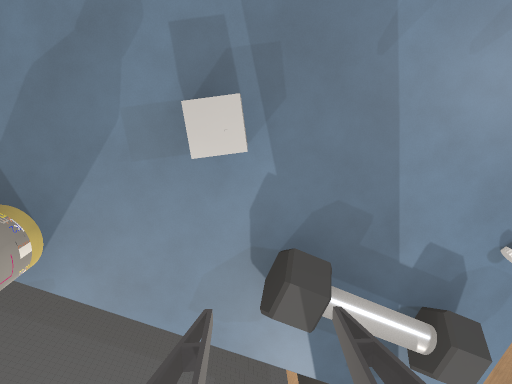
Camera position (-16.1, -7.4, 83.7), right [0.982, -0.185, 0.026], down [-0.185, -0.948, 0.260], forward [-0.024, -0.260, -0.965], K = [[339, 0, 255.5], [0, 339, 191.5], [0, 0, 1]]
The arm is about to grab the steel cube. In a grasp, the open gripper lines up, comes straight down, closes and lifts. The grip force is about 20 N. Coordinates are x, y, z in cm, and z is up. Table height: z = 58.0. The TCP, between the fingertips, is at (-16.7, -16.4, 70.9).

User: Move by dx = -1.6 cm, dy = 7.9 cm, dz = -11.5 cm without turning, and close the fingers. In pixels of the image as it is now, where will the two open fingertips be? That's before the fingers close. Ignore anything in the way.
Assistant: (182, 123) and (256, 122)

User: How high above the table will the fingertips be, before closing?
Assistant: 1.4 cm

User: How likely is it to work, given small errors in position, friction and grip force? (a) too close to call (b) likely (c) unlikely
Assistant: b

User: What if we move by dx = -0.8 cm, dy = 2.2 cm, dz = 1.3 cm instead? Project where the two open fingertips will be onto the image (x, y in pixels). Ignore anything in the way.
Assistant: (176, 290) and (312, 287)

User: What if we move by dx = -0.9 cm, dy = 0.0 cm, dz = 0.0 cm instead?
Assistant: (191, 319) and (311, 317)
